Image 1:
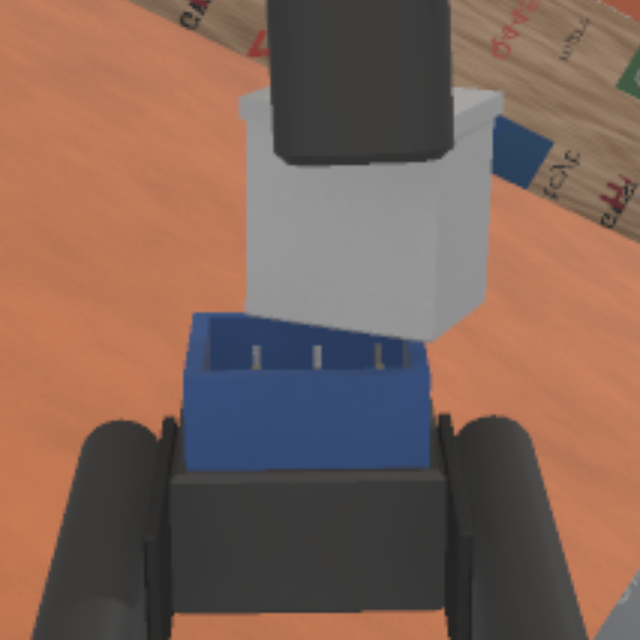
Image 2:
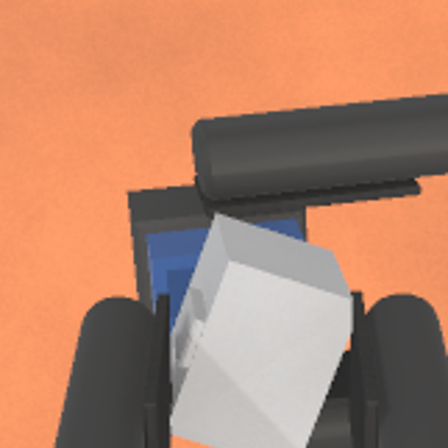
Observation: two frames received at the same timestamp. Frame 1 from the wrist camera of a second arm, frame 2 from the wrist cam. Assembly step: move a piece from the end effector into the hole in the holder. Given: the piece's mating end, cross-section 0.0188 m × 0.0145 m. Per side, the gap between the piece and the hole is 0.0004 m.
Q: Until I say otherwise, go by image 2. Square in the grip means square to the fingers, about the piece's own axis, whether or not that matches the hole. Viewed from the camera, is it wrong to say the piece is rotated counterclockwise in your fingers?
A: Yes
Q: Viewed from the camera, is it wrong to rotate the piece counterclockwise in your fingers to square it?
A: No
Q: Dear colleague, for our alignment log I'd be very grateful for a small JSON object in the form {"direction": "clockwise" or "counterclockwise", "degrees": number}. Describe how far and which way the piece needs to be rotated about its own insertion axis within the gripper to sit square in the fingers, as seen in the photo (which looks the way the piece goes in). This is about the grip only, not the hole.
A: {"direction": "counterclockwise", "degrees": 20.7}
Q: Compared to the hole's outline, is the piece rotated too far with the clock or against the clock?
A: with
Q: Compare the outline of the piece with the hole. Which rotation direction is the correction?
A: Counterclockwise
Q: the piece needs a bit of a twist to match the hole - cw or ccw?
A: ccw
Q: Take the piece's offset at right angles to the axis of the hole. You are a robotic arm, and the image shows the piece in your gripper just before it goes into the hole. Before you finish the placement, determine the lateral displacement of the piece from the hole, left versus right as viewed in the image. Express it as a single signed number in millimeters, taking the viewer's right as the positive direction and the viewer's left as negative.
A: +2.5 mm
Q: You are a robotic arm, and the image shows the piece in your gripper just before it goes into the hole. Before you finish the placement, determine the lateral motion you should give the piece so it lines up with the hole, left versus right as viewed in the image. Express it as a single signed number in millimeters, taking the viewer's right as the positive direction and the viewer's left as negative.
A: -2.5 mm
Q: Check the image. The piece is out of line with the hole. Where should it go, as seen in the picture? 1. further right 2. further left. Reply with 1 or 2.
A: 2
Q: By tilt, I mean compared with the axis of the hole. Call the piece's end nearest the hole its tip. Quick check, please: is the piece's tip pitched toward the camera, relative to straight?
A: No
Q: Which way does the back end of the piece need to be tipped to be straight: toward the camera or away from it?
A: The back end needs to be tipped away from the camera.
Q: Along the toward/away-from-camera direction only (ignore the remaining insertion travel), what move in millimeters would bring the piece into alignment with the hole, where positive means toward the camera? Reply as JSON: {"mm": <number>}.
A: {"mm": -5.4}
